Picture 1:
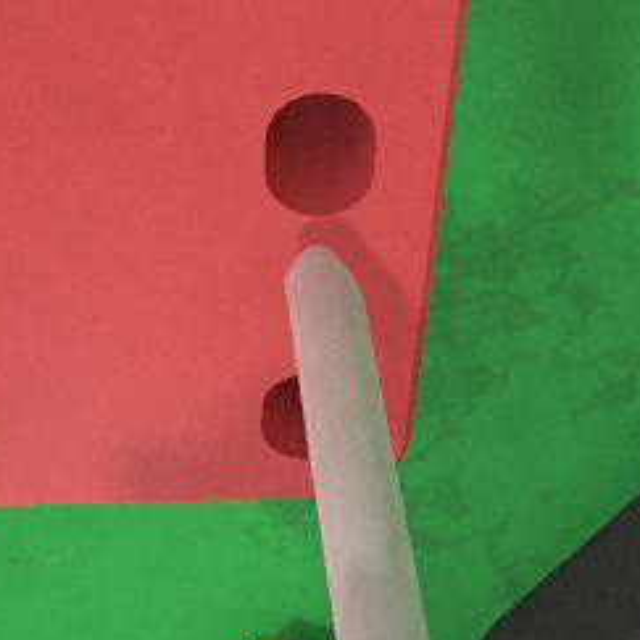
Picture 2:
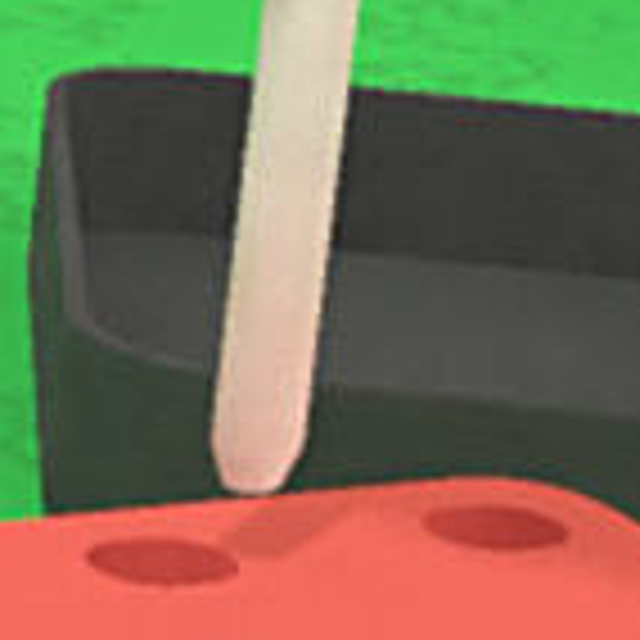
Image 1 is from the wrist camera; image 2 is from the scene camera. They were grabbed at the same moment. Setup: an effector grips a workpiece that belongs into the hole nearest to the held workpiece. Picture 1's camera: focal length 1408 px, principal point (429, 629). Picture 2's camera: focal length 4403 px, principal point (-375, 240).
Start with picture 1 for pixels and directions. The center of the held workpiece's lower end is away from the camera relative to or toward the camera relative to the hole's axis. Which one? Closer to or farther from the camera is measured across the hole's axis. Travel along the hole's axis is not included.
away

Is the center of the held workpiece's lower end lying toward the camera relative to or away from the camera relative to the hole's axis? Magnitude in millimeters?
away, 8.7 mm

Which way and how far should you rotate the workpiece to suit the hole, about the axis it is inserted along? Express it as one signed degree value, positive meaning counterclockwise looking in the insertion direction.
-28°

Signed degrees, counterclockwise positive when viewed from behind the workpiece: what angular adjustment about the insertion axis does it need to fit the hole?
-28

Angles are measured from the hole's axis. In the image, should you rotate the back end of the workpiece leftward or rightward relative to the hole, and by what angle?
Leftward, 2°

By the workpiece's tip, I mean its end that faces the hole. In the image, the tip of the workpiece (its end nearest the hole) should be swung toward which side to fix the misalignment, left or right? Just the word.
right

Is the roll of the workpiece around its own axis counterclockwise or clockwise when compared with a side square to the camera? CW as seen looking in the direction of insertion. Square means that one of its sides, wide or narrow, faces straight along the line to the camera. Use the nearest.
counterclockwise

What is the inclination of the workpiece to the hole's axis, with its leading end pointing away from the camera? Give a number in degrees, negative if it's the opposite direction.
-1
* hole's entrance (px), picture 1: (320, 157)
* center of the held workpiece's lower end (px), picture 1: (320, 267)
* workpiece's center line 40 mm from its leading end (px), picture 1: (369, 559)
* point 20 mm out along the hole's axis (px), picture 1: (336, 282)
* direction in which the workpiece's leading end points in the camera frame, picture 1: [-0.15, -0.81, 0.57]
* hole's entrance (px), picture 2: (162, 561)
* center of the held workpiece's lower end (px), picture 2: (251, 484)
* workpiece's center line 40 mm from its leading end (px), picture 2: (304, 59)
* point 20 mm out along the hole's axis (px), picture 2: (188, 354)
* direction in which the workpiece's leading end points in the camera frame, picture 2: [-0.08, 0.96, 0.25]
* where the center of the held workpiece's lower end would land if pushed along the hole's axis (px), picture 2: (242, 554)
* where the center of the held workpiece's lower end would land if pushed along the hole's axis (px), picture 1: (315, 226)

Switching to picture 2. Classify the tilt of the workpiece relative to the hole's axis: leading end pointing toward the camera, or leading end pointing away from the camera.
toward

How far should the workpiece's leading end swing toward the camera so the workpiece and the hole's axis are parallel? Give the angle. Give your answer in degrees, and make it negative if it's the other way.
-2

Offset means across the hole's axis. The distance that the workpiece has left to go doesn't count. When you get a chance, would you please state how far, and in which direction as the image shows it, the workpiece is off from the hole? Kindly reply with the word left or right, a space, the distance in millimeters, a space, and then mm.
right 7.2 mm

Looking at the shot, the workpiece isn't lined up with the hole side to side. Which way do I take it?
Left
